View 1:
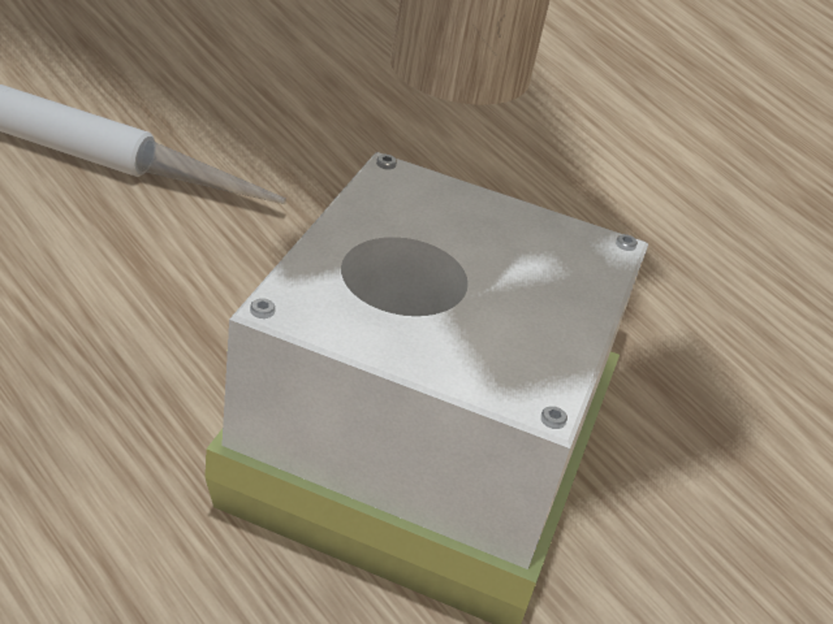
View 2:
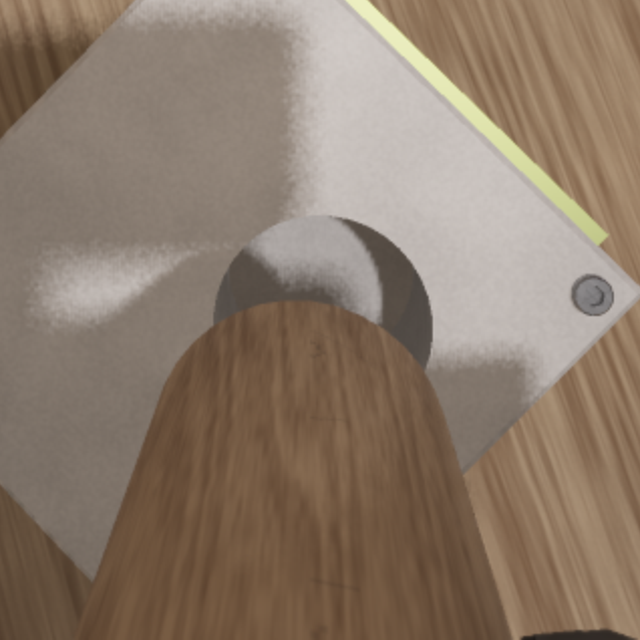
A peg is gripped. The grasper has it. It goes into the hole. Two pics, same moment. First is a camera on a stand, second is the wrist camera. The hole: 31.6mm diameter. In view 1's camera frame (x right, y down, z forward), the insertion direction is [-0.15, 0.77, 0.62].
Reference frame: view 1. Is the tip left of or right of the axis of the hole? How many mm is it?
3.7 mm right
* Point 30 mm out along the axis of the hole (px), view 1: [423, 171]
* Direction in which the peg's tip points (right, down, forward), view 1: [-0.15, 0.77, 0.62]
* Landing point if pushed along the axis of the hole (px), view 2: [302, 308]
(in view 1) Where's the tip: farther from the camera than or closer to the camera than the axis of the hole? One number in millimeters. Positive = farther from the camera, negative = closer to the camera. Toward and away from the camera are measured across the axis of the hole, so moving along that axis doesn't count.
-0.7
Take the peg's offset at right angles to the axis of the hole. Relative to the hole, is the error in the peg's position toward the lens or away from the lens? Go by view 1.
Toward the lens
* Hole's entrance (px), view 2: [322, 325]
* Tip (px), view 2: [299, 451]
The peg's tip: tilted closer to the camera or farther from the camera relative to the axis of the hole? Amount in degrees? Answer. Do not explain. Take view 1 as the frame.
0°
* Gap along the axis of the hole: 57.0 mm
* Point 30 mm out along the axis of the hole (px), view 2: [324, 391]
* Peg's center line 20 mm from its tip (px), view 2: [296, 535]
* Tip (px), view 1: [460, 69]
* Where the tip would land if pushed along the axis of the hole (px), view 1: [419, 279]
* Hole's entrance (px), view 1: [404, 275]
